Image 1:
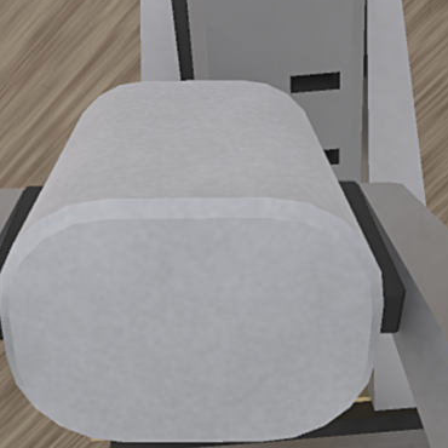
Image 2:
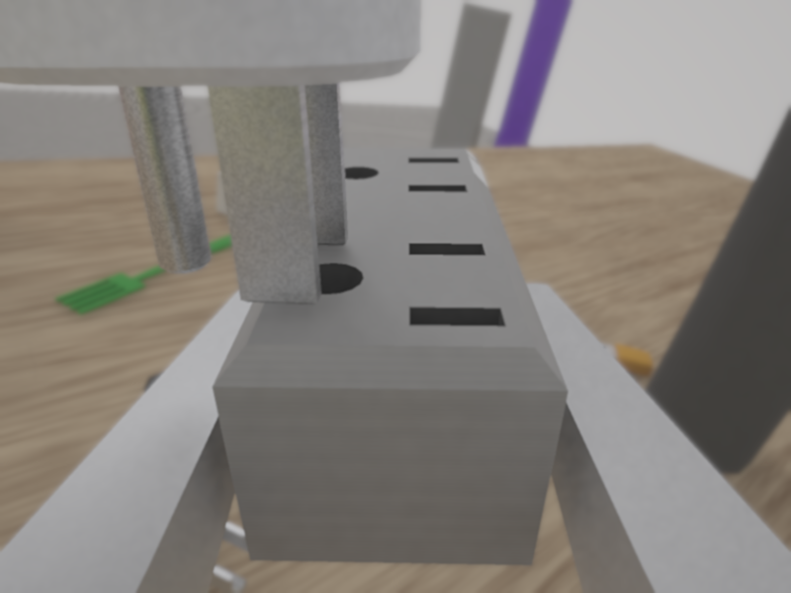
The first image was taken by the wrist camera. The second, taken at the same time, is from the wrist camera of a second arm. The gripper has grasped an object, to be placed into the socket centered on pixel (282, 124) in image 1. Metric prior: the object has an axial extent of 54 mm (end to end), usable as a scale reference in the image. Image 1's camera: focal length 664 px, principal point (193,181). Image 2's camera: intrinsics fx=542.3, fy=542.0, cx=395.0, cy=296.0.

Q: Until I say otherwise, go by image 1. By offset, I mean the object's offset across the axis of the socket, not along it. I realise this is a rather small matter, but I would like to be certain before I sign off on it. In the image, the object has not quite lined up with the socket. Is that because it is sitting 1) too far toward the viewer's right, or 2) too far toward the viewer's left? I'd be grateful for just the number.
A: 2
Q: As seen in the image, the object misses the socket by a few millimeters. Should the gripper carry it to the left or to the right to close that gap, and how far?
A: To the right, 14 mm
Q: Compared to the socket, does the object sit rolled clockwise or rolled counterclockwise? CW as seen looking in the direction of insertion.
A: clockwise
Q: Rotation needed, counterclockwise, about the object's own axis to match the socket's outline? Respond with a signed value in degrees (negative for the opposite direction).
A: 4
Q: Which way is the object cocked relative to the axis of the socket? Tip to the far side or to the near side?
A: far side
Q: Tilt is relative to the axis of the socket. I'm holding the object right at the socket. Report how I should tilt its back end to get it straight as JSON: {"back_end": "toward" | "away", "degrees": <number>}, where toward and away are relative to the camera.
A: {"back_end": "away", "degrees": 3}
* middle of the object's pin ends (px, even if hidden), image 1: (195,127)
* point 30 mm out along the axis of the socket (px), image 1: (315,219)
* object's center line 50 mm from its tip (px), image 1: (191,313)
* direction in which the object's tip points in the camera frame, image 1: [0.01, -0.40, 0.92]
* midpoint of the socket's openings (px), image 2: (394,278)
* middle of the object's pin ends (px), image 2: (247,267)
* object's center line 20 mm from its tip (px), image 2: (211,27)
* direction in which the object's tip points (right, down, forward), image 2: [0.01, 0.89, 0.46]
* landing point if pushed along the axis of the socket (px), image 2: (247,272)
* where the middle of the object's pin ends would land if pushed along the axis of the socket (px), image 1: (195,125)
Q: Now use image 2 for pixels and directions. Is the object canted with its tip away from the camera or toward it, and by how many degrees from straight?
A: Tip toward the camera, 3°
